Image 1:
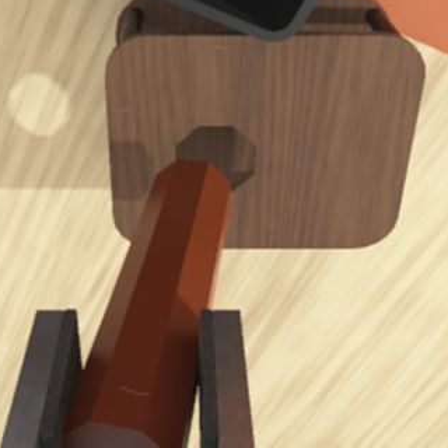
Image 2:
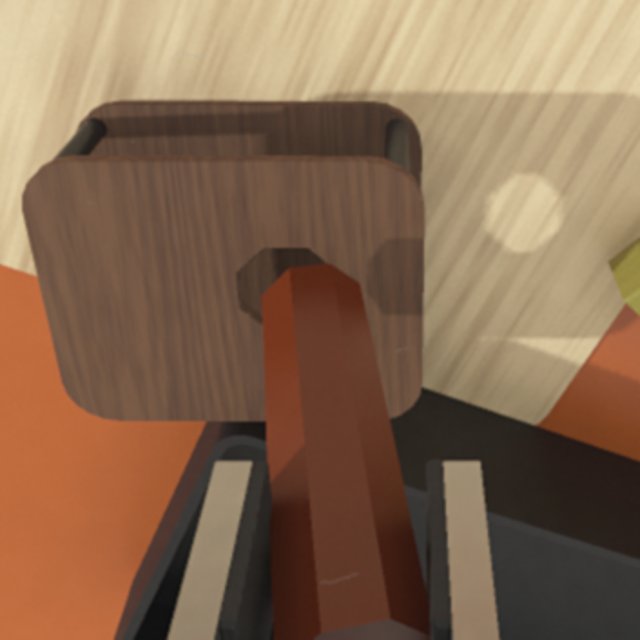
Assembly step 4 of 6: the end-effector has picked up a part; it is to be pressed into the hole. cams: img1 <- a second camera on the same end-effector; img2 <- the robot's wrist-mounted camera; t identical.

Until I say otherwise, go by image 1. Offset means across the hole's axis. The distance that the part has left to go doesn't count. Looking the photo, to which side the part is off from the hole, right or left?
Left

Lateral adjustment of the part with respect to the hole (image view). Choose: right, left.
Right

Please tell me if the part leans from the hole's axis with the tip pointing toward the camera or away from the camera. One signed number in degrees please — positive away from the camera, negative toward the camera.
2

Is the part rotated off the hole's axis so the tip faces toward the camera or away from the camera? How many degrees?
Away, 2°

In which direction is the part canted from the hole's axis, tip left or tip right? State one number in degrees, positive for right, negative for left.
11

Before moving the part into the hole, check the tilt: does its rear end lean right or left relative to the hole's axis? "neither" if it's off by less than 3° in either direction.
Left

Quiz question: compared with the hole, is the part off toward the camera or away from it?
Away from it

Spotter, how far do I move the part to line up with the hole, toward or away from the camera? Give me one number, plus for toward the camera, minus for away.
+2.7 mm
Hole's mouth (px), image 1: (214, 160)
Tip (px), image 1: (192, 191)
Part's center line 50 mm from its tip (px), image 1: (141, 381)
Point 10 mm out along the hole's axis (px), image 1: (216, 186)
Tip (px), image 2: (312, 305)
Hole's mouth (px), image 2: (289, 291)
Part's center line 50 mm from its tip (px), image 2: (343, 560)
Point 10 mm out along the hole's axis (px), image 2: (282, 325)
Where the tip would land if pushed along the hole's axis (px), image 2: (316, 278)
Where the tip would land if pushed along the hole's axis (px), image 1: (192, 170)

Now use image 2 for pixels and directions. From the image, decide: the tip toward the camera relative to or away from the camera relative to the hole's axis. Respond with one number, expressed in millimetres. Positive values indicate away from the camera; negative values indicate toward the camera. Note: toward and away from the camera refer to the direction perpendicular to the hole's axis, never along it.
-4.1
